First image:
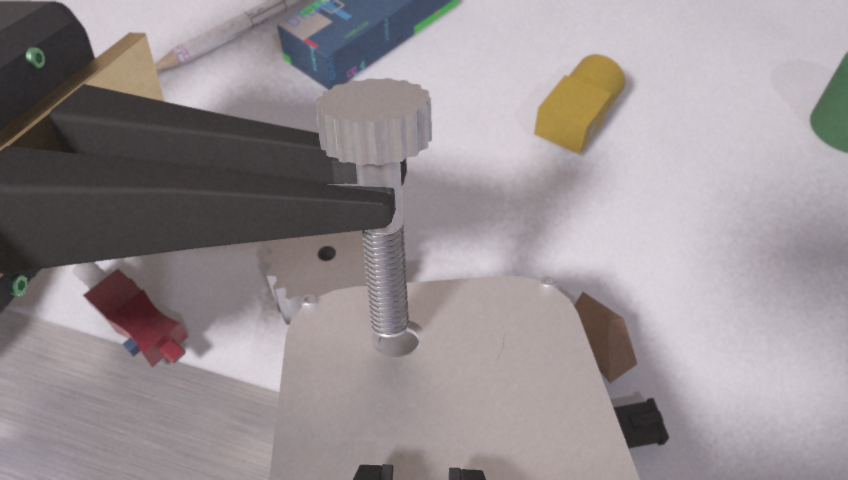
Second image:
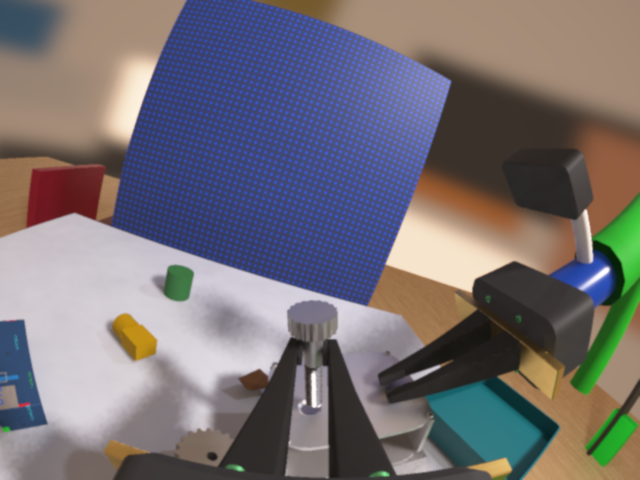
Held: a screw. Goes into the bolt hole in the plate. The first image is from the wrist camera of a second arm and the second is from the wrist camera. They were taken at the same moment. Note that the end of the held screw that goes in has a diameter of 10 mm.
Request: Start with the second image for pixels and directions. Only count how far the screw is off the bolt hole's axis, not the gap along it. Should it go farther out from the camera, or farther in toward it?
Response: Farther out from the camera, 1.4 mm.

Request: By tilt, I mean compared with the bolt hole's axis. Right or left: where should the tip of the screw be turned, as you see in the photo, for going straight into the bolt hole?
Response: left

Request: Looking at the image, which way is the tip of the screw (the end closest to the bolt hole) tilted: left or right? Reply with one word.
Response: right

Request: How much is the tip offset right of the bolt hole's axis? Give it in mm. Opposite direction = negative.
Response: 2.4

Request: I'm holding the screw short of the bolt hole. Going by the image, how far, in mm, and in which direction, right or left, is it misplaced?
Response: 2.4 mm, right
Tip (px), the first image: [390, 325]
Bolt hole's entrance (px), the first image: [398, 337]
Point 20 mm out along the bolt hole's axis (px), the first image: [393, 278]
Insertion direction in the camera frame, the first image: [0.04, 0.81, 0.59]
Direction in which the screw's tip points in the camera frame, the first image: [0.03, 0.84, 0.55]
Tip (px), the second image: [314, 402]
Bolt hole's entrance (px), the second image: [309, 407]
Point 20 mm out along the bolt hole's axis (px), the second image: [310, 383]
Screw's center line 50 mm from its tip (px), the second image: [312, 331]
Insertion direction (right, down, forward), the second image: [-0.04, 0.96, 0.28]
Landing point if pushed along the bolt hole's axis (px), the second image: [313, 409]
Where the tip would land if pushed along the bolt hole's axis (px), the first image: [391, 343]

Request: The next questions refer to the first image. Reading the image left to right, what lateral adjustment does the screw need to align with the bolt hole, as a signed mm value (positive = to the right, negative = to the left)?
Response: +1.9 mm

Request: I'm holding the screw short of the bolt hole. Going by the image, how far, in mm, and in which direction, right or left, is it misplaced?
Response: 1.9 mm, left

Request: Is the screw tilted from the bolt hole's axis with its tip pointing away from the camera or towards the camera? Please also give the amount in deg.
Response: Towards, 3°

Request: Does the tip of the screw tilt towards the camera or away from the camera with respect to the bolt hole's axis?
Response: Towards
